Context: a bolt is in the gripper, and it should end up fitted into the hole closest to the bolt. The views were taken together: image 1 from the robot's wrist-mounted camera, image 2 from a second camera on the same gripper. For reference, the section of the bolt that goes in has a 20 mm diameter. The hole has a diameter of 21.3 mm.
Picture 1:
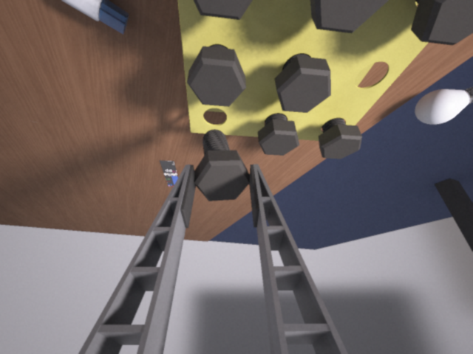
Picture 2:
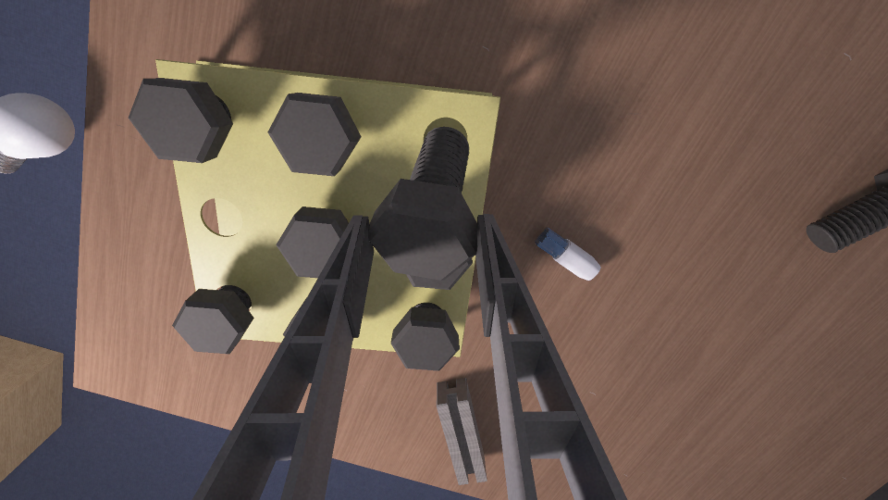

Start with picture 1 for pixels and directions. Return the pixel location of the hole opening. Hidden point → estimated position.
(215, 117)
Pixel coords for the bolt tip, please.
(214, 139)
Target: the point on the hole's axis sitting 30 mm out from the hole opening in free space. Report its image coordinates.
(213, 144)
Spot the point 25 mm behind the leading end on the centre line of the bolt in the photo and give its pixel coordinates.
(217, 155)
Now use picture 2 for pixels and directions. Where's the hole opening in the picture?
(445, 140)
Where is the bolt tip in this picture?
(446, 147)
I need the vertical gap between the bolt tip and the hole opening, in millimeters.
24
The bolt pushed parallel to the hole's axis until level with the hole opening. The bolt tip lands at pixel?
(445, 137)
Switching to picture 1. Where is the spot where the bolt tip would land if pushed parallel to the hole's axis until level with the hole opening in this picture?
(215, 118)
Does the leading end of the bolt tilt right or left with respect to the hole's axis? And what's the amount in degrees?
7 deg left
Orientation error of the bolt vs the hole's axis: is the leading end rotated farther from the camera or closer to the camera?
farther
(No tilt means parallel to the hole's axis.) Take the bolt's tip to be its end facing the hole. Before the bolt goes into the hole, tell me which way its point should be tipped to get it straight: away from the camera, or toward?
Toward
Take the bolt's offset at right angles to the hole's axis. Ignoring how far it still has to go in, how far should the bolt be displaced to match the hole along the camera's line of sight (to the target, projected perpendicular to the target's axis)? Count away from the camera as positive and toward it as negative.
-1 mm
